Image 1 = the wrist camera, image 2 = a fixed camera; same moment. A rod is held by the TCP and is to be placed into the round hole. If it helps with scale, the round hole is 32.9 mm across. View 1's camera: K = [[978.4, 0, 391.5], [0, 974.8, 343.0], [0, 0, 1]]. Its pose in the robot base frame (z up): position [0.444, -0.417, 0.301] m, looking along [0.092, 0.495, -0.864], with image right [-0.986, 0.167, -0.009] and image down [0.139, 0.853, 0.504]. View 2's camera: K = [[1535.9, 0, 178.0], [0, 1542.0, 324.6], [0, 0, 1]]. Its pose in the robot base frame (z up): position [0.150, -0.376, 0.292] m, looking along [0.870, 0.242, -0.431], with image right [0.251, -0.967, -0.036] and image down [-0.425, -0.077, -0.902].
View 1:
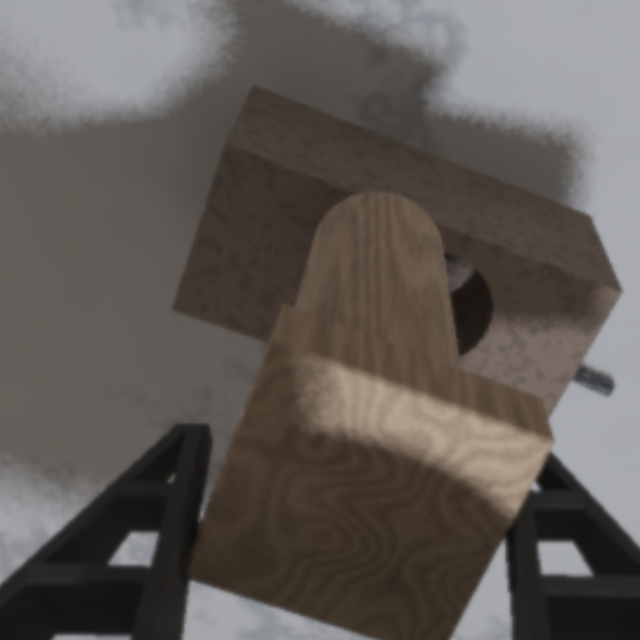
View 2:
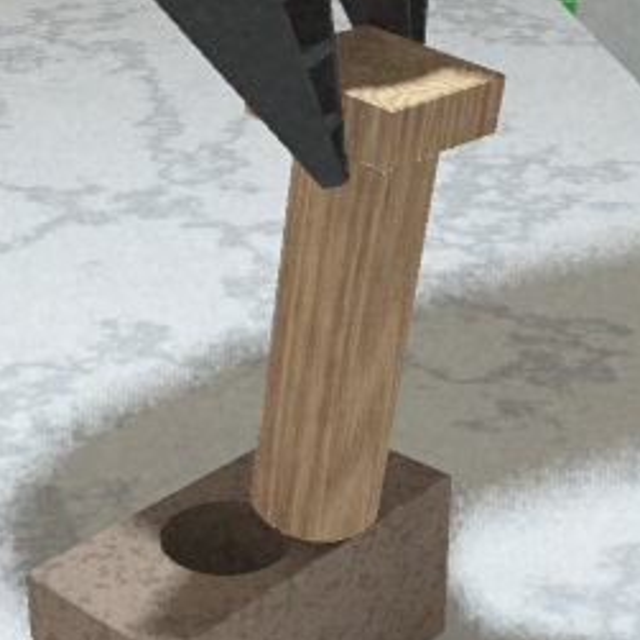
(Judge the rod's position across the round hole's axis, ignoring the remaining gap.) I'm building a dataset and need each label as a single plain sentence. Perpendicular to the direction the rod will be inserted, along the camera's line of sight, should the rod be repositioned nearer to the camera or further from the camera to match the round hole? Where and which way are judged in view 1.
It should be repositioned further from the camera.

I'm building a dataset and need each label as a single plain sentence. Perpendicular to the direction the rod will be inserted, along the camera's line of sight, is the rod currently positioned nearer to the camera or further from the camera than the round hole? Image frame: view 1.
It is positioned nearer to the camera.

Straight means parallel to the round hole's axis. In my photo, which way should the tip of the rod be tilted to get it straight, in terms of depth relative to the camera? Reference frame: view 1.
Toward the camera

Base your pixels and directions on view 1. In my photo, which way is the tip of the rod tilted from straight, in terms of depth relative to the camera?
Away from the camera

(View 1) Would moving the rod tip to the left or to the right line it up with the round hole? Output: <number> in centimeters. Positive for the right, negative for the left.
1.2

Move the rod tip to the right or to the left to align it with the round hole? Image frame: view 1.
right

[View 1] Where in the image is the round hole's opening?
[427, 309]

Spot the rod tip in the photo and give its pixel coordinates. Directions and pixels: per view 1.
[377, 253]

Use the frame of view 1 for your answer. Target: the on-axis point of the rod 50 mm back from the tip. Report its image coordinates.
[372, 332]

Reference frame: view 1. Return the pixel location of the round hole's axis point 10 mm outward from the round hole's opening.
[428, 329]

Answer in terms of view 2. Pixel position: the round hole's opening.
[226, 536]

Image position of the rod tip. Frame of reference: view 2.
[313, 508]

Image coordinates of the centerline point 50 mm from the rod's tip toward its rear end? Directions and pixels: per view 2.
[339, 329]

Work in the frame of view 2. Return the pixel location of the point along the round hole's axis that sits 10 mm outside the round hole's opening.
[225, 501]

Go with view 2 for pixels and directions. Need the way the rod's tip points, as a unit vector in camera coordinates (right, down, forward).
[-0.08, 0.87, 0.48]

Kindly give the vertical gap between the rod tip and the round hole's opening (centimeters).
0.5 cm

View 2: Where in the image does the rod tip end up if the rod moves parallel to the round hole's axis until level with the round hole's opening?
[313, 525]

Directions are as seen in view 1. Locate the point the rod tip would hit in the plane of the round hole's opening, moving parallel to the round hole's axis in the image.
[378, 244]

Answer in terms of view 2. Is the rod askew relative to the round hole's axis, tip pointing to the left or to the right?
left

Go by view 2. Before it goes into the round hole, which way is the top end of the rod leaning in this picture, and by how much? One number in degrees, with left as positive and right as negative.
-7°

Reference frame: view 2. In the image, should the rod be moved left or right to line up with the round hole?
Left

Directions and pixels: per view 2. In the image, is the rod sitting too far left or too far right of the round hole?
Right
